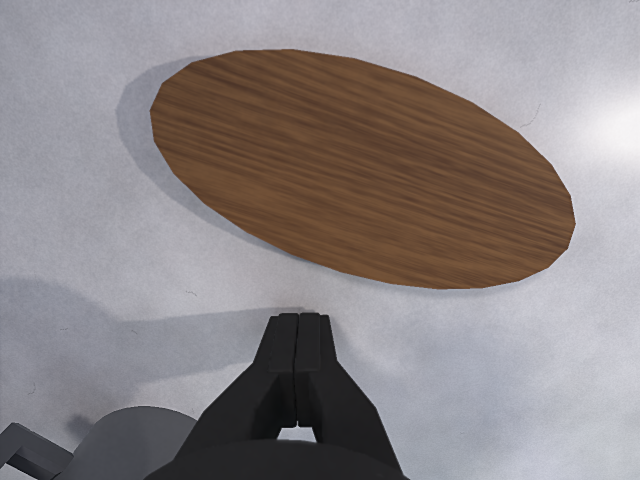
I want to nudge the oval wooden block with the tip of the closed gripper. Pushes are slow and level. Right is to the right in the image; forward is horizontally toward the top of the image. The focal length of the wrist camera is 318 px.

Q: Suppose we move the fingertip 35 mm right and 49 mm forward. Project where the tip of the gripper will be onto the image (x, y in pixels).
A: (393, 225)

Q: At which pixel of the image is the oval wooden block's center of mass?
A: (371, 181)

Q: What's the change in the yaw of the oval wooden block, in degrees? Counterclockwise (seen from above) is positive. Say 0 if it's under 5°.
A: 24

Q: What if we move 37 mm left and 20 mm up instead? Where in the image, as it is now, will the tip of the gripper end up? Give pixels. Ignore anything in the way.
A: (193, 374)

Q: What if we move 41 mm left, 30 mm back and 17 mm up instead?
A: (198, 428)
